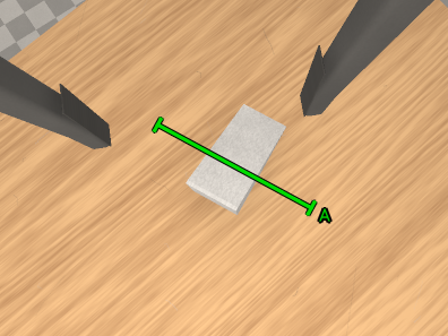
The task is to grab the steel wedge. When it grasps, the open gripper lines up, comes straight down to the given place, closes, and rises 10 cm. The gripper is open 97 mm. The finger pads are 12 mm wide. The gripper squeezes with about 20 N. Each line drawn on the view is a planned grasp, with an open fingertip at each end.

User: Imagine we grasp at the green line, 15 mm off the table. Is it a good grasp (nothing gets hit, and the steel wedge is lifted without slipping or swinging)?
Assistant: Yes
